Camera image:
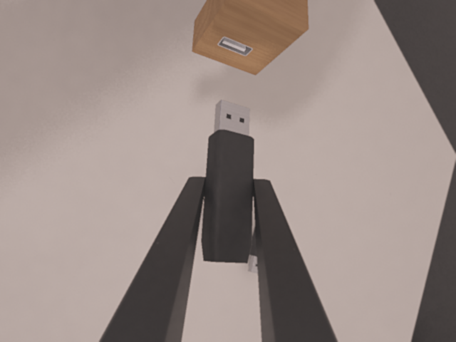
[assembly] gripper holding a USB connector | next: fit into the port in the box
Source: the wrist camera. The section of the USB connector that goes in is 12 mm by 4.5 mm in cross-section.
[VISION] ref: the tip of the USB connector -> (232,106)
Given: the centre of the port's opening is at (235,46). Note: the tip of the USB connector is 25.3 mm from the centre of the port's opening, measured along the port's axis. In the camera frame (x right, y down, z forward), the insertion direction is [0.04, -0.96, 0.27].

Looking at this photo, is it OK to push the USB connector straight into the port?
Yes. It's lined up and straight, so guide it straight in.
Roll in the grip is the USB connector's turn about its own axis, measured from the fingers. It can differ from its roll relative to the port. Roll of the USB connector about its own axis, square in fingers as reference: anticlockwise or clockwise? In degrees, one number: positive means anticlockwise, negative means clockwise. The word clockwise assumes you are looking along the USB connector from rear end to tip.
-29
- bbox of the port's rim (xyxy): [218, 37, 252, 55]
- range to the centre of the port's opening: 12.2 cm
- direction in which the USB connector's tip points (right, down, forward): [0.05, -0.96, 0.27]
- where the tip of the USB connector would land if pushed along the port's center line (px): (235,46)
